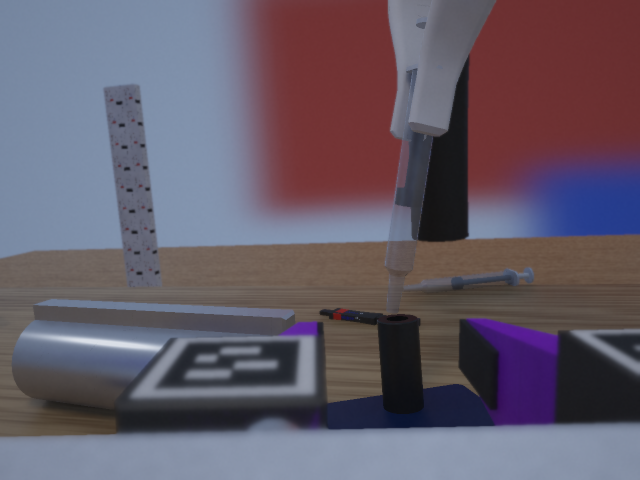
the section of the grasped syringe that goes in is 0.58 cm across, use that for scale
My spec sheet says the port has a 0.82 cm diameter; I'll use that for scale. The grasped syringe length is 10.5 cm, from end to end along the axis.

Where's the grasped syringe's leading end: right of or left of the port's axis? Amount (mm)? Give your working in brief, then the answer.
Leading end at [392, 311], port at [397, 318]
Gap along the axis ≈ 2.7 mm
Pushed straight in, it lands at [392, 318]
Its miss has a component of 4.8 px left
Scale that way ≈ 2.65 px/mm
Offset = 4.8 / 2.65 = 1.8 mm
So: 1.8 mm left
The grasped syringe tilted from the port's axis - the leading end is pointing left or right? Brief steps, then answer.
Leading end at [392, 311]
50 mm back along its center line: [411, 180]
If it were straight, that would be at [382, 180]
The difference has a component of 28.3 px right
At about 2.75 px/mm, that's 28.3 / 2.75 = 10.3 mm
Its tail end leans asin(10.3 / 50) = 12° that way, so its leading end points left
So: Left
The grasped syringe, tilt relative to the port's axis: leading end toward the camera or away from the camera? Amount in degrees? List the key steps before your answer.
If it were straight, the grasped syringe would be seen about 78° from end-on
It's seen about 72° from end-on
Its tail end leans 78 - 72 = 6° toward the camera, so its leading end points away from the camera
So: 6 deg away
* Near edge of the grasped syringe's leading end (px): [392, 313]
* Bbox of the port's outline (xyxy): [386, 316, 408, 321]
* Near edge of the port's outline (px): [397, 321]
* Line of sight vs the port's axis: 77 deg
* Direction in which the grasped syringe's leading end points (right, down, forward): [-0.11, 0.97, 0.19]
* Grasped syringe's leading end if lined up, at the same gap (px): [396, 311]
